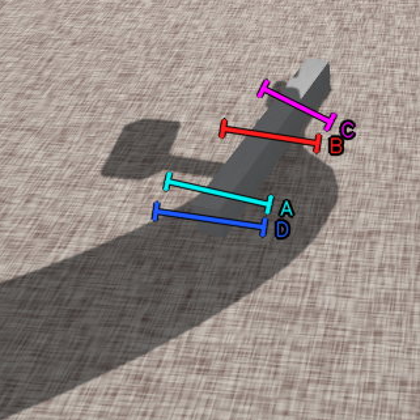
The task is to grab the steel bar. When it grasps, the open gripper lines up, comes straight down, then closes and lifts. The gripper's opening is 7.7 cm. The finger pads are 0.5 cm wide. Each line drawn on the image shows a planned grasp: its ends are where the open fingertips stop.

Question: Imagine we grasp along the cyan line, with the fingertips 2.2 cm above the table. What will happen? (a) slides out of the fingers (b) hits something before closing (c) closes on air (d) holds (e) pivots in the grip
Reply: e
